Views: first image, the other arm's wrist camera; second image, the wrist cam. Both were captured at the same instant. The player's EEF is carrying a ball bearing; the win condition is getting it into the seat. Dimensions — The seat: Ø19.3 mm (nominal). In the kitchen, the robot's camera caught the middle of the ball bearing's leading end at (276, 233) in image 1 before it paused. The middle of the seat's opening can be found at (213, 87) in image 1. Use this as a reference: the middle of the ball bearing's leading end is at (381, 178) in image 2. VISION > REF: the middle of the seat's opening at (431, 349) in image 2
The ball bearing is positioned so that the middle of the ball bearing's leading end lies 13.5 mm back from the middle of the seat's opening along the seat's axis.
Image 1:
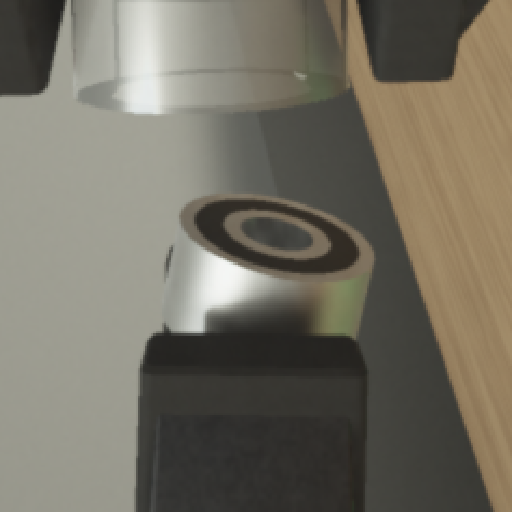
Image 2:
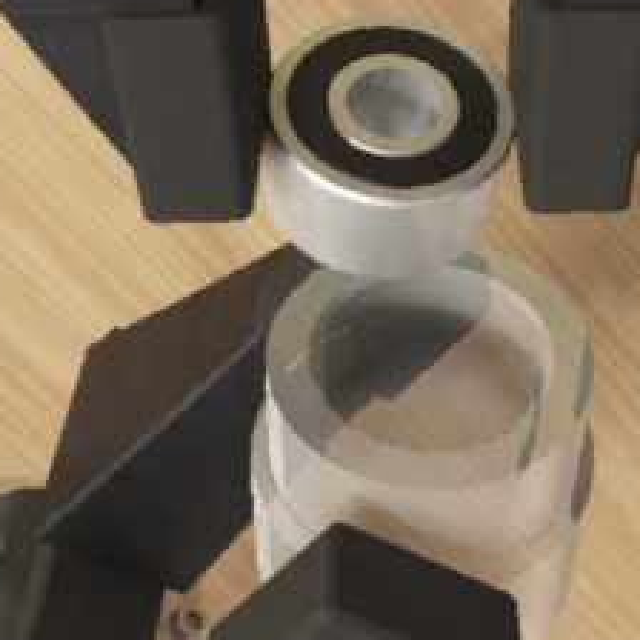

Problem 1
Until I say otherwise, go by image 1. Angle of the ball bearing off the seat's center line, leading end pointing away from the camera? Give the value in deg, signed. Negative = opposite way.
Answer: -5

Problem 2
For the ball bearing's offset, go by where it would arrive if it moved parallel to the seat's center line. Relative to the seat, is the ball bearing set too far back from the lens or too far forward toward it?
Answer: Too far forward toward the lens, 4.5 mm.

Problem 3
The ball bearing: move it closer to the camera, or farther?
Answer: Farther

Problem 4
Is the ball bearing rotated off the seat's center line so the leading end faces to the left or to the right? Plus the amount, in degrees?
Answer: right, 13°
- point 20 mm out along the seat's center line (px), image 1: (218, 284)
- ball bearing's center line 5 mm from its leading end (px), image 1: (266, 282)
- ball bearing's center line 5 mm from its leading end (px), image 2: (387, 138)
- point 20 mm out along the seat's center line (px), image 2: (444, 160)
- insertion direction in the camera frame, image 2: [-0.07, 0.83, 0.55]
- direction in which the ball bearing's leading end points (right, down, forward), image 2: [-0.16, 0.68, 0.71]
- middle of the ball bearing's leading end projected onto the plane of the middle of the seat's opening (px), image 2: (377, 298)
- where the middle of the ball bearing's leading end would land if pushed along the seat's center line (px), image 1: (273, 93)

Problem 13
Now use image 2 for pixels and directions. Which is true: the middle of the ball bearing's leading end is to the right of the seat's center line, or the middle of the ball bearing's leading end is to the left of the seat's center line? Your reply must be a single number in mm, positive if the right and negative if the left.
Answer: -4.8

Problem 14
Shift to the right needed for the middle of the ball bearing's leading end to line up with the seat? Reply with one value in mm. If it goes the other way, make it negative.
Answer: 4.8

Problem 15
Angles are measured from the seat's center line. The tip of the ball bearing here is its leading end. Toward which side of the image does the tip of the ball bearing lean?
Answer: Left

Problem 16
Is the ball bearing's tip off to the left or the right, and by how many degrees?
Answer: The left, 5°
